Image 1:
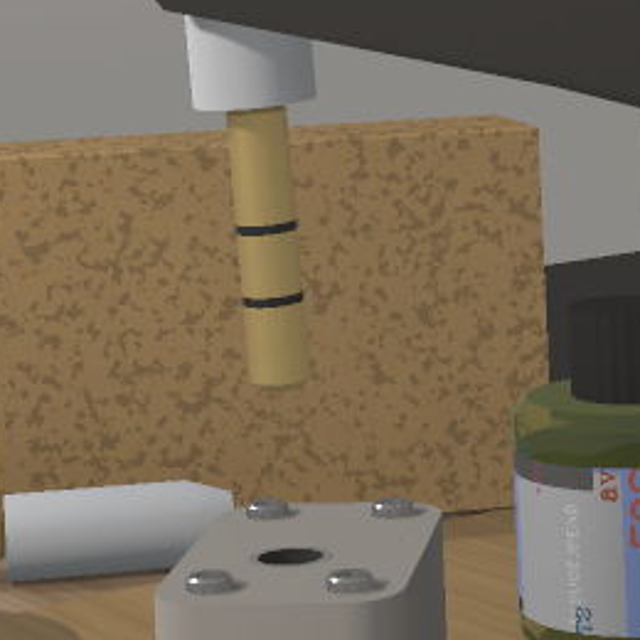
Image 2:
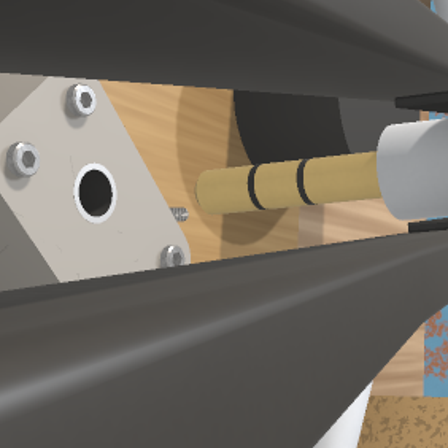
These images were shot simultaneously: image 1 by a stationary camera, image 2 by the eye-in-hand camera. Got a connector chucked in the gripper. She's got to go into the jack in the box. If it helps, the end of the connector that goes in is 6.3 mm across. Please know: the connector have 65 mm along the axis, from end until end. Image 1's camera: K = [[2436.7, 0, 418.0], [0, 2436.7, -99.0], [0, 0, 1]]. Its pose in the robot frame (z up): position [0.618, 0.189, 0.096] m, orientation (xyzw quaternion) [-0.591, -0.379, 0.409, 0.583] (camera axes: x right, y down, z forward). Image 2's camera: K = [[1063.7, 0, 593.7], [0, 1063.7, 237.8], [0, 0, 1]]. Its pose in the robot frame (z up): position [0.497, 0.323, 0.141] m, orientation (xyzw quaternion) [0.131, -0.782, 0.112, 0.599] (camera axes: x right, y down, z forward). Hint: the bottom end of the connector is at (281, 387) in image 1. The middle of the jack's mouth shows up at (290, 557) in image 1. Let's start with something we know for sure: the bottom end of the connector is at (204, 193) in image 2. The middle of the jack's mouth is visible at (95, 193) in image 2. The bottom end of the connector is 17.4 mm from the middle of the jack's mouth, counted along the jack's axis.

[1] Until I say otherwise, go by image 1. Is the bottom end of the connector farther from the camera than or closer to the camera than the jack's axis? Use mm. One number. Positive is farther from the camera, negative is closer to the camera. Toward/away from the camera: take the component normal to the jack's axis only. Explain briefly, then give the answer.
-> Image 1: tip at (281, 387), jack at (290, 557)
Image 2: tip at (204, 193), jack at (95, 193)
Let g be the gap along the axis, d the offset away from image 1's camera, and s the offset to the right in image 1
s ≈ -0.2 mm
In image 1 it looks 17.1 mm out along the axis: 0.97 g + 0.24 d = 17.1
In image 2 it looks 0.5 mm across the axis (down is positive): 0.67 d + 0.74 s = 0.5
Solving: g = 17.4 mm, d = 1.0 mm
Answer: +1.0
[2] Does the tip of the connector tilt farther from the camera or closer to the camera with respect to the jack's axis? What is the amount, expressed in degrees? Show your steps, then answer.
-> If it were straight, the connector would be seen about 80° from end-on
It's seen about 78° from end-on
Its tail end leans 80 - 78 = 2° closer to the camera, so its tip points farther from the camera
Answer: 2° farther
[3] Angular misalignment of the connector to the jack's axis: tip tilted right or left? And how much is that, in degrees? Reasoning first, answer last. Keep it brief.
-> Tip at (281, 387)
30 mm back along its center line: (255, 101)
If it were straight, that would be at (269, 99)
The difference has a component of 14.5 px left
At about 9.61 px/mm, that's 14.5 / 9.61 = 1.5 mm
Its tail end leans asin(1.5 / 30) = 3° that way, so its tip points right
Answer: 3° right
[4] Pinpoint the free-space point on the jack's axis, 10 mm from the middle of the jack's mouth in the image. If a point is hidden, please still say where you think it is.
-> (286, 460)
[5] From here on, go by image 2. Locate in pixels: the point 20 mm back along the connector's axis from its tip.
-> (331, 179)
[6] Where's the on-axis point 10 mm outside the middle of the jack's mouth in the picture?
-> (154, 191)
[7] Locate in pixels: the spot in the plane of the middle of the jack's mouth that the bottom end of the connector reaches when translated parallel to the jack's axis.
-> (100, 196)
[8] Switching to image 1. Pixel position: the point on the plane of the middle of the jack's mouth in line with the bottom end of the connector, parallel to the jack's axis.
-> (288, 554)
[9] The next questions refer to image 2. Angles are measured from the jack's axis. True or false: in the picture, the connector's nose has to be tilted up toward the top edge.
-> True
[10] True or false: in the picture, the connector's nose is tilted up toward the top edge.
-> False
